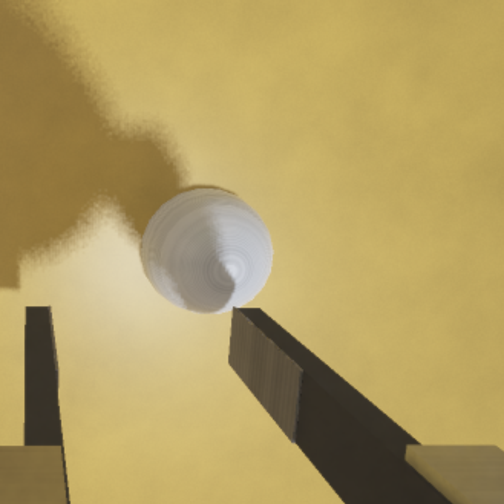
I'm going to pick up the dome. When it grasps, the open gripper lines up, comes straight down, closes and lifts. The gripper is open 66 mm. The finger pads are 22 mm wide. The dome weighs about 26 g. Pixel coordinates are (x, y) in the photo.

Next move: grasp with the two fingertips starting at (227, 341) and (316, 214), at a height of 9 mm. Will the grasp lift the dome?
No.
